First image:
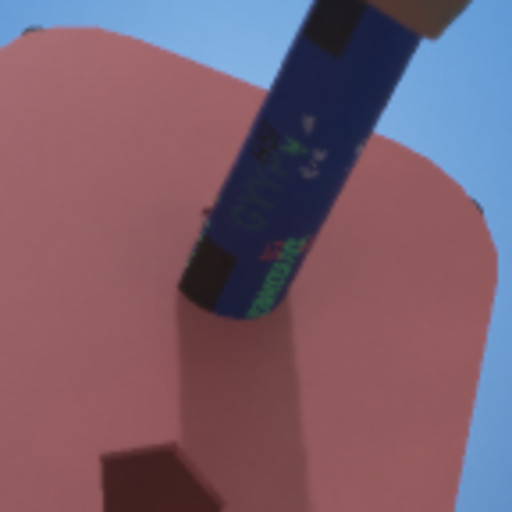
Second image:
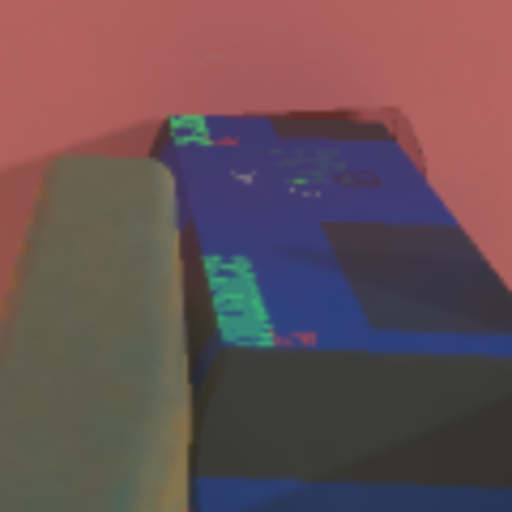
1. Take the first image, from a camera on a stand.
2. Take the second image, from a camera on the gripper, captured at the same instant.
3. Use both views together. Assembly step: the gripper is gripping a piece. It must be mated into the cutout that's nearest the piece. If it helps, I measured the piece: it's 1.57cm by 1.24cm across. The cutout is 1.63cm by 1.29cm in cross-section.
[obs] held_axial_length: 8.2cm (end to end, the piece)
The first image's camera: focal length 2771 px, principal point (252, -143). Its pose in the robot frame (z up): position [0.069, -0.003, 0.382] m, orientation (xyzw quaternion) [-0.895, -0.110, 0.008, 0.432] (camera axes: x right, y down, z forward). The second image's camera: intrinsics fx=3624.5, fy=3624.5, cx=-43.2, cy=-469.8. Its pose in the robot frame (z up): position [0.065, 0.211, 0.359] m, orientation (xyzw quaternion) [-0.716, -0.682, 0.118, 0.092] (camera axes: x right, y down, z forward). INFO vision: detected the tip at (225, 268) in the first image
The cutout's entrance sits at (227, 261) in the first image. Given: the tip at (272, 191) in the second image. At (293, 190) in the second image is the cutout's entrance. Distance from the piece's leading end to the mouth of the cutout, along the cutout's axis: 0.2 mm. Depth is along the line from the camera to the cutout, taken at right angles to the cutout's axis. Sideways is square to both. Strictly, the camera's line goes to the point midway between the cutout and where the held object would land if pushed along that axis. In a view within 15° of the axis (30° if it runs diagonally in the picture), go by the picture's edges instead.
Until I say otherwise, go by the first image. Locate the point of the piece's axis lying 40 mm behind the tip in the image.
(337, 45)
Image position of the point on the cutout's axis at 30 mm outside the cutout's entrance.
(309, 98)
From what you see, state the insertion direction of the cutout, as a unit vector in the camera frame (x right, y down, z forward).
[-0.31, 0.71, 0.63]
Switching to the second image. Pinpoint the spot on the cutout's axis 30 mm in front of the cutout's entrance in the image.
(328, 265)
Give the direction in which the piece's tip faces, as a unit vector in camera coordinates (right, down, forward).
[0.03, 0.05, 1.00]
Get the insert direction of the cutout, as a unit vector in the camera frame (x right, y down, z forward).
[0.03, 0.05, 1.00]
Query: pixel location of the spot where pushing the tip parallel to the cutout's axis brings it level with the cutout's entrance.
(272, 191)
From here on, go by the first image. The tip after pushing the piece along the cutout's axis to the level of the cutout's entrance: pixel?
(225, 268)
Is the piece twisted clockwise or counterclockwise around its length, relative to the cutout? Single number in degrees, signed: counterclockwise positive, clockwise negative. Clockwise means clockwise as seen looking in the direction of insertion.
-5
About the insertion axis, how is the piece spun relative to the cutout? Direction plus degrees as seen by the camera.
CW 5°
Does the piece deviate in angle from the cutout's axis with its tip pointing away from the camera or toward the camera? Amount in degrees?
0 degrees
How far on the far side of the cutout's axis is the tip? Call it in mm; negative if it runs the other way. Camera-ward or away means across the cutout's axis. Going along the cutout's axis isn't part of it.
-1.3
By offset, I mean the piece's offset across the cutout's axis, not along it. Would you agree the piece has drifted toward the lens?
Yes
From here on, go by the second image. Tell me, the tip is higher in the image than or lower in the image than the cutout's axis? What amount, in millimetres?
0.0 mm
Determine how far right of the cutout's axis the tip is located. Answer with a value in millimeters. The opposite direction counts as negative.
-1.3
